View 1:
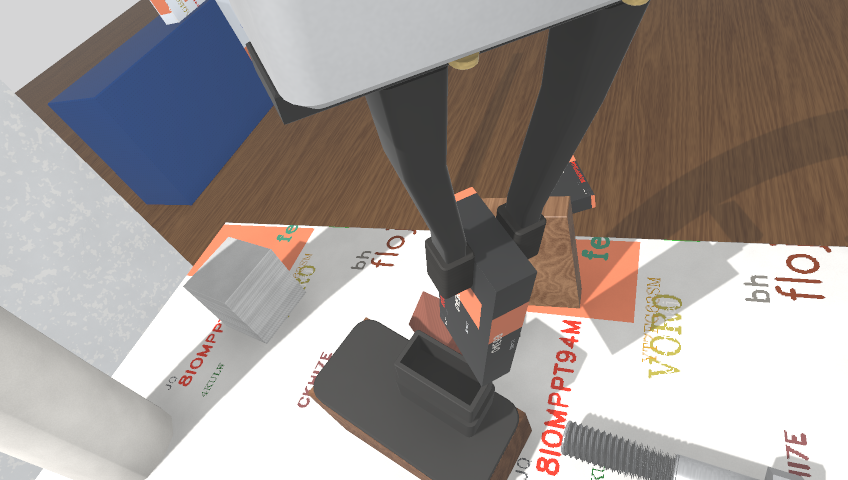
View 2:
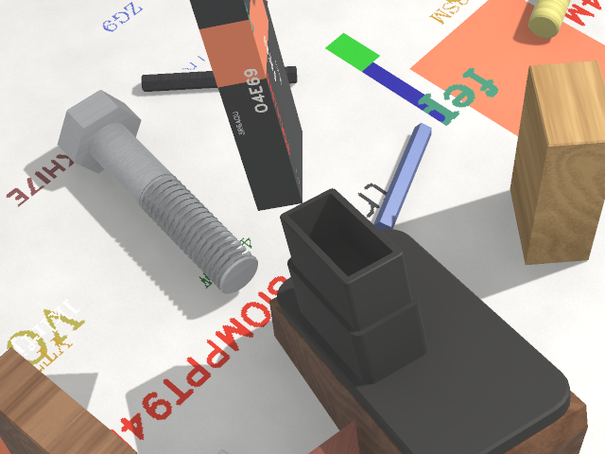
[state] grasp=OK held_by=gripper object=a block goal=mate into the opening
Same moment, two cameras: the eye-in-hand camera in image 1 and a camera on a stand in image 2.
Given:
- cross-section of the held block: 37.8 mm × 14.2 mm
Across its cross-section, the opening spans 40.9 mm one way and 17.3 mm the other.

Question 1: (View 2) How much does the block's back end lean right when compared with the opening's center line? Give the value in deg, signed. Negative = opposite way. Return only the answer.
-1.1
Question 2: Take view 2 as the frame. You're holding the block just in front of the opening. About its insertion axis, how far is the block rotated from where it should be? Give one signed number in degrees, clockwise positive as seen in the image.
+29.4°
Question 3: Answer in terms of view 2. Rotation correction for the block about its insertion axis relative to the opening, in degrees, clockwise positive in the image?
-29.4
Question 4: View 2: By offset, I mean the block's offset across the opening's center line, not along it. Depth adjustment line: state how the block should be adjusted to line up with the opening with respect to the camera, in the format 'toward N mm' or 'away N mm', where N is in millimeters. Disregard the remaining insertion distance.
toward 7 mm
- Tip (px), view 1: [473, 343]
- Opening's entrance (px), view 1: [443, 368]
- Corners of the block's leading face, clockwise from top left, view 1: [440, 317], [466, 304], [509, 371], [481, 387]
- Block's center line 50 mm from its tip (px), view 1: [478, 290]
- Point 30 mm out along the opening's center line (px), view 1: [441, 346]
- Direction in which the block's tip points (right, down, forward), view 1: [0.04, 0.56, 0.83]
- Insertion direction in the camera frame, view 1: [0.05, 0.54, 0.84]
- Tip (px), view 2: [281, 169]
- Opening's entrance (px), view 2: [338, 233]
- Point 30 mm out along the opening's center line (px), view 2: [321, 162]
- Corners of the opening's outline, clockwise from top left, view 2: [287, 215], [330, 193], [393, 251], [348, 276]
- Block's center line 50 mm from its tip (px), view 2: [241, 39]
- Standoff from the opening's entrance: 0.026 m
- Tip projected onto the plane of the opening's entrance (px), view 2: [297, 230]
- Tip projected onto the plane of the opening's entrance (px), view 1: [472, 363]
